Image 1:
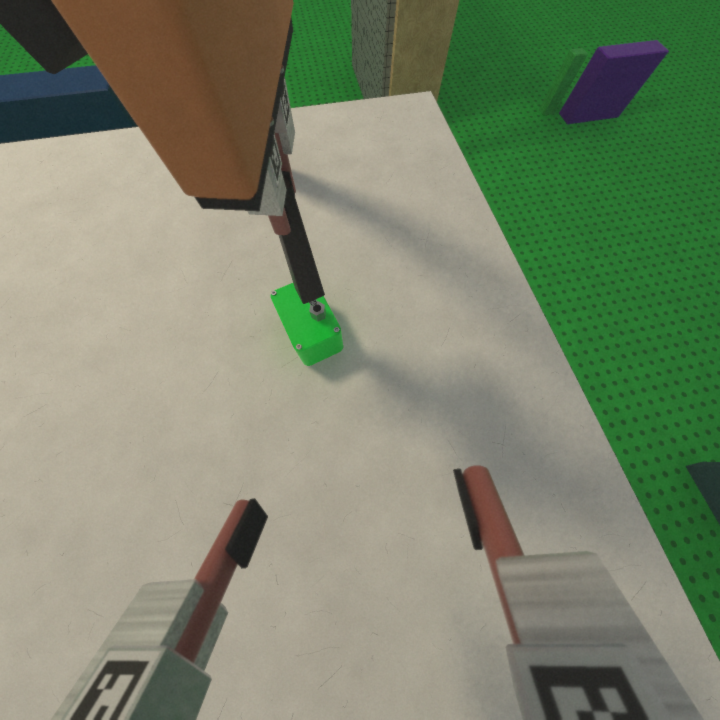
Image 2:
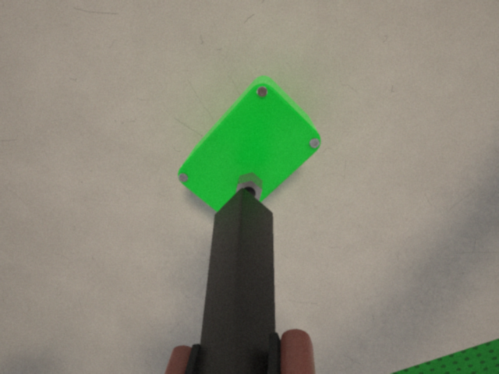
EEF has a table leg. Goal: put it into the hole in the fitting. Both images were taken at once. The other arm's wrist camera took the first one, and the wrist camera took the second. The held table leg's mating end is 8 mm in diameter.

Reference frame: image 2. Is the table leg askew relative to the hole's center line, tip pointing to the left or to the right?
left
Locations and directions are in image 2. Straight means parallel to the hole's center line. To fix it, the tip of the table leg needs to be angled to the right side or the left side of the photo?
It needs to be angled to the right side.
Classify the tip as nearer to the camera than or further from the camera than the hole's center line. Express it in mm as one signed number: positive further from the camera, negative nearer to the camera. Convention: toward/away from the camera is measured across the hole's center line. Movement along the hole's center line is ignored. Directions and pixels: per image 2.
-1
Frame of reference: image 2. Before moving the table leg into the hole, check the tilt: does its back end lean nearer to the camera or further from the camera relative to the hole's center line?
nearer
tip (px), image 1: [313, 302]
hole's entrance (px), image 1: [317, 308]
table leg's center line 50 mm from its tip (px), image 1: [302, 266]
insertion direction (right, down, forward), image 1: [0.00, 0.34, 0.94]
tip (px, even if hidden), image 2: [244, 200]
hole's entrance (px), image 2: [248, 193]
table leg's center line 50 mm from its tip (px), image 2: [242, 249]
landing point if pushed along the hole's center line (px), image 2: [245, 191]
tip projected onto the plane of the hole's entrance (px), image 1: [315, 309]
